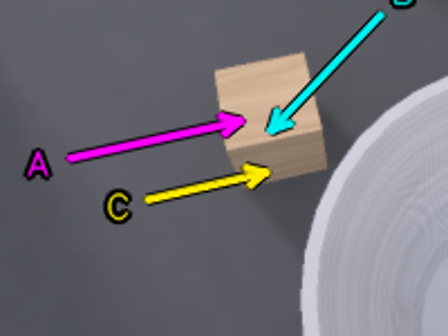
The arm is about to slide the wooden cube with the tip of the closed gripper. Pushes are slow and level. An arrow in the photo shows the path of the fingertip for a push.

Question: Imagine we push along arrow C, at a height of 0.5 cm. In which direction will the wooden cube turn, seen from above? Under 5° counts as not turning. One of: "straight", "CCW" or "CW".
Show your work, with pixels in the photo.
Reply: The push goes from (148, 199) to (265, 172).
In the photo, it goes mostly right.
The center of mass is at (272, 121). Projected to the push's height, it's at (276, 134).
The push's line passes below the center of mass.
Pushing right, below the center of mass, turns it counterclockwise.
Answer: CCW
